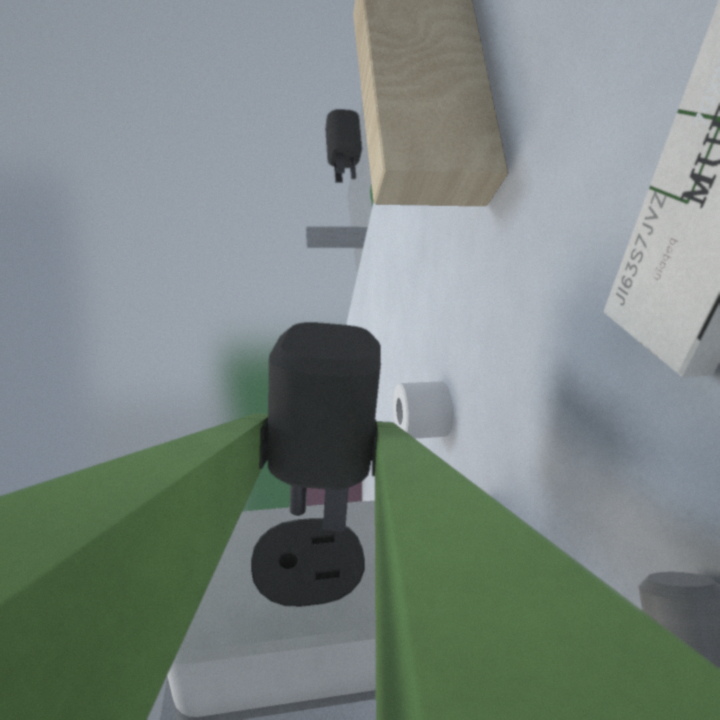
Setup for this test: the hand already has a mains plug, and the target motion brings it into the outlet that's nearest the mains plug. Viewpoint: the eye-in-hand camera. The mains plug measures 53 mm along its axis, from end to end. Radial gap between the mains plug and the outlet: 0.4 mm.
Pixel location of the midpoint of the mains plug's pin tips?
(318, 513)

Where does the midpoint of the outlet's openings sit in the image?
(308, 558)

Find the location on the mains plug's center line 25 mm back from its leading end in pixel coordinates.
(322, 438)

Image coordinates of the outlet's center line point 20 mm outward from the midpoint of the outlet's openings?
(308, 508)

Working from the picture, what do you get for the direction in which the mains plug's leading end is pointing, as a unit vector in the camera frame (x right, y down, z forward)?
[-0.08, 0.93, 0.37]

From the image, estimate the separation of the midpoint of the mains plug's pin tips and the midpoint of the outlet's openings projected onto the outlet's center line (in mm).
14.5 mm

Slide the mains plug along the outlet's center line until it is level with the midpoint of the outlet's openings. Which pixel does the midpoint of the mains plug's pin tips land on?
(317, 548)

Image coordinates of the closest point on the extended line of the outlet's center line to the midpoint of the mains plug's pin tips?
(308, 522)

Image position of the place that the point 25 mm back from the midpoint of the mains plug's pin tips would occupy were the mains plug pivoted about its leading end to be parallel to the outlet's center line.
(318, 444)

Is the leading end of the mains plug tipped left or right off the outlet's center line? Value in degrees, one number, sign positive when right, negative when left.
-2

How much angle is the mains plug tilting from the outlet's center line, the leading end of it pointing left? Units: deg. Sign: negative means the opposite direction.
2

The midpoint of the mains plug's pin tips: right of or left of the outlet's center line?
Right

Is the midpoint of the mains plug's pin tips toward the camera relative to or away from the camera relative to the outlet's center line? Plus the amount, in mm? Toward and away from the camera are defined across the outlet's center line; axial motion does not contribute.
Away, 3.4 mm

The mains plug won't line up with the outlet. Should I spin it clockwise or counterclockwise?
Spin it 12° counterclockwise.

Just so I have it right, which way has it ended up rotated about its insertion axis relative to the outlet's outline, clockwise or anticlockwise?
Clockwise

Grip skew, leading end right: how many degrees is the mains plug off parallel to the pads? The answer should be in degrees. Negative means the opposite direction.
-2

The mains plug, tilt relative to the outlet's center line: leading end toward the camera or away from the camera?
Toward

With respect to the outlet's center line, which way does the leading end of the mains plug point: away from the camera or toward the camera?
Toward
